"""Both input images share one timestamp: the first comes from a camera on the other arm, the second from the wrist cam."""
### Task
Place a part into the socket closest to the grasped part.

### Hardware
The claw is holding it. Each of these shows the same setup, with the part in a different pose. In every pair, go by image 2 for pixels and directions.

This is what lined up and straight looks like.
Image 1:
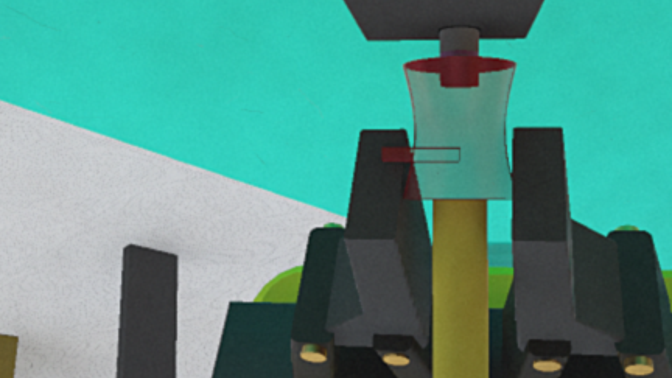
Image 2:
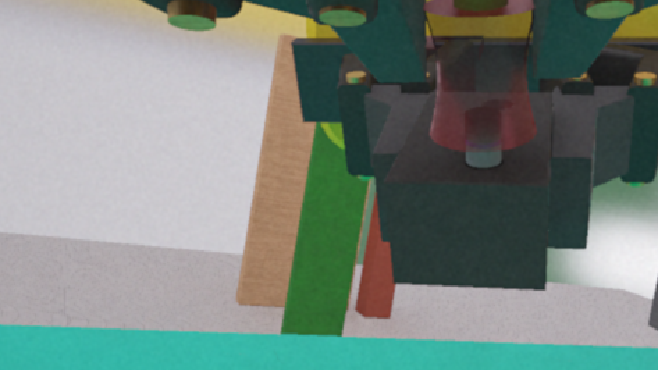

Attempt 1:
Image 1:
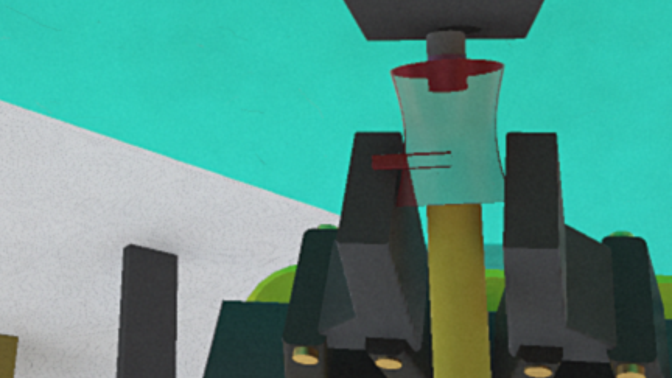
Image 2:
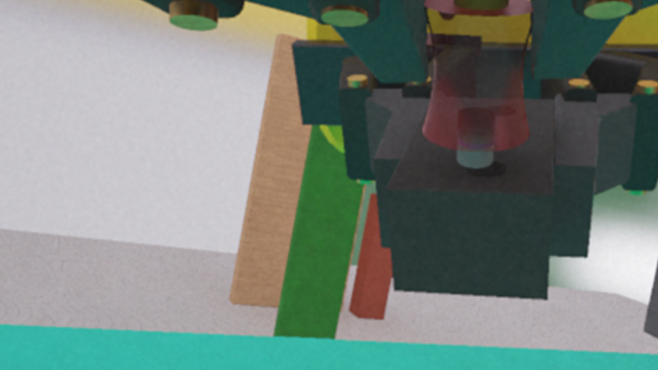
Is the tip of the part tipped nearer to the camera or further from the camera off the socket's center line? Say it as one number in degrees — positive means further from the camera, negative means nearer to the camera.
-1
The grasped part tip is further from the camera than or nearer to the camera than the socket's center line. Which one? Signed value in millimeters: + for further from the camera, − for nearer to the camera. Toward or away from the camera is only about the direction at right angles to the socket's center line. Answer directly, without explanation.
1.2
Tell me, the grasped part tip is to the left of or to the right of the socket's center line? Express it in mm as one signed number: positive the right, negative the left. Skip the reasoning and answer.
-1.9
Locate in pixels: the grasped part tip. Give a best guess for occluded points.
(474, 161)
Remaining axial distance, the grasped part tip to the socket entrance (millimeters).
0.9 mm

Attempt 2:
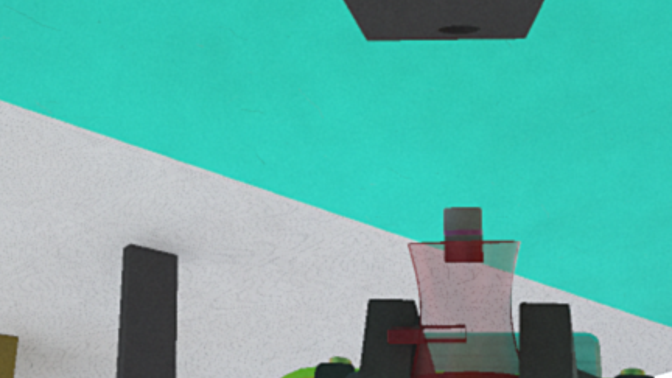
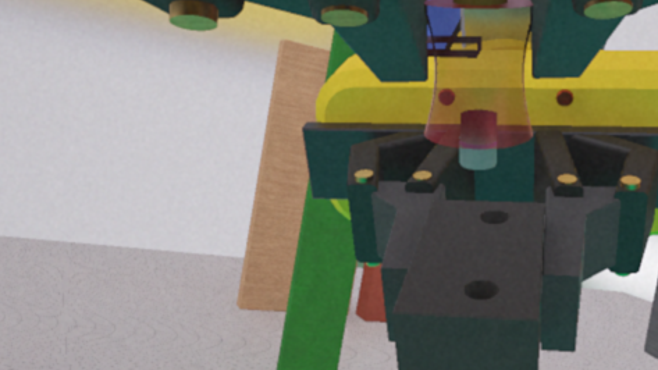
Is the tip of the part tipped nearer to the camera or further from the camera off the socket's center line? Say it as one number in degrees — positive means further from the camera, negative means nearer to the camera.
-5
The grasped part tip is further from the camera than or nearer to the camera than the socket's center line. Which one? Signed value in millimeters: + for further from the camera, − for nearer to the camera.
-3.1
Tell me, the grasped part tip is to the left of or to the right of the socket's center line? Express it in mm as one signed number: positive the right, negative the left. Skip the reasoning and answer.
0.0
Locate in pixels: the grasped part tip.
(478, 164)
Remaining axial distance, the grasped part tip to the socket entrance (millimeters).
26.5 mm

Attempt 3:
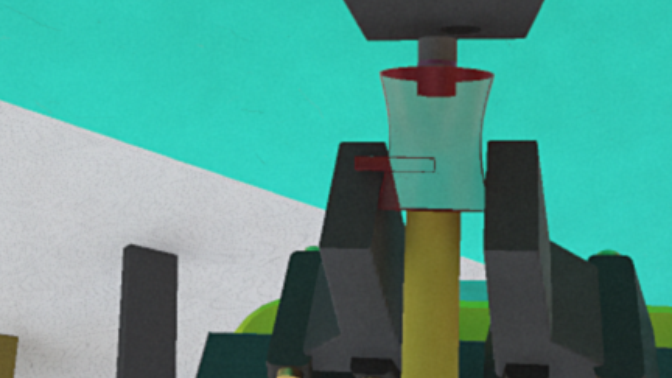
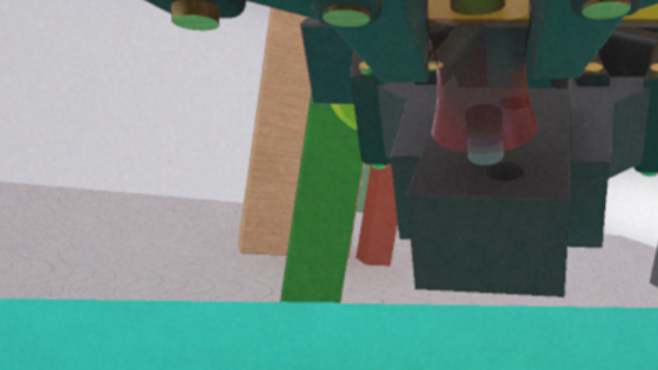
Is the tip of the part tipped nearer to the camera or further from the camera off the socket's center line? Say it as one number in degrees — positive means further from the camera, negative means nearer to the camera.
0
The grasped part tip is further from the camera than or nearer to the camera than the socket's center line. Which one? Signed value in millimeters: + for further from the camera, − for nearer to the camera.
1.9
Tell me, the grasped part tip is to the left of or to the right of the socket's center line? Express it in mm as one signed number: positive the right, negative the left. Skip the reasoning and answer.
-3.0
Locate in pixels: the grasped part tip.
(485, 156)
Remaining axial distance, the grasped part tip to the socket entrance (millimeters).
1.7 mm

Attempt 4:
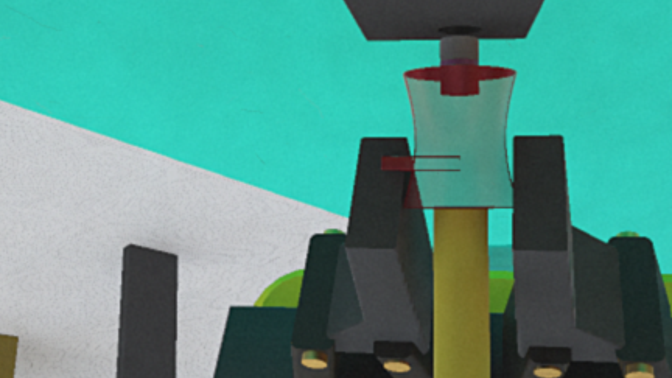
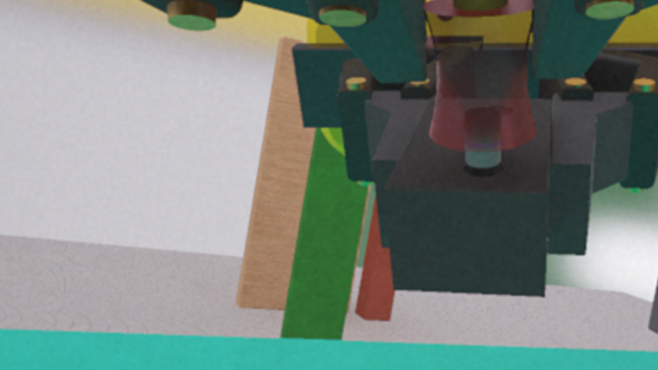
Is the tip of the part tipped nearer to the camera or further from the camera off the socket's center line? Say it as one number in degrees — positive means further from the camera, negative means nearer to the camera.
0
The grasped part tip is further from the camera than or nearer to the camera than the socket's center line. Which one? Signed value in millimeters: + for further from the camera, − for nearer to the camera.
0.0
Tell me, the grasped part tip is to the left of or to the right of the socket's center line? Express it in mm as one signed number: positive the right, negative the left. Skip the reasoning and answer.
0.0
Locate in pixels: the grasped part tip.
(483, 160)
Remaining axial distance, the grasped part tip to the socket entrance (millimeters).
1.4 mm

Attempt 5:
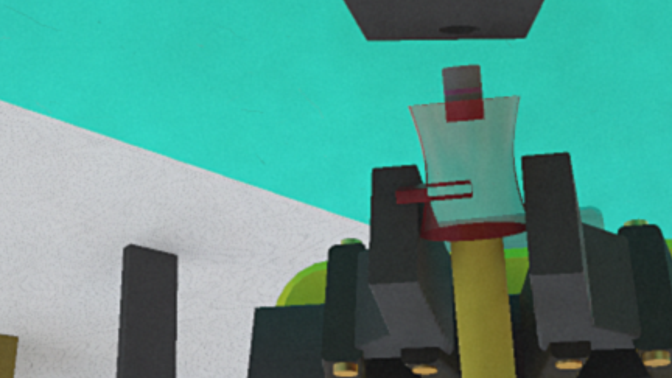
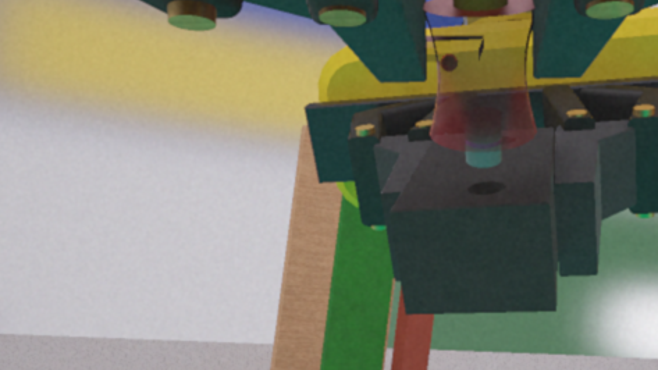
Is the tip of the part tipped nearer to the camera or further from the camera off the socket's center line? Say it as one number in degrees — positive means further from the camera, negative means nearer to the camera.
7
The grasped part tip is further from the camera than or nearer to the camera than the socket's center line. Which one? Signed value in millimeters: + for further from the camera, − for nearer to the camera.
-1.4
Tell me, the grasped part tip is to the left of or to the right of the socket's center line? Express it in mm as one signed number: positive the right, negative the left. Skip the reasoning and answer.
0.0
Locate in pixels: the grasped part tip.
(483, 160)
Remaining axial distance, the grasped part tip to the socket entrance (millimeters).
5.3 mm
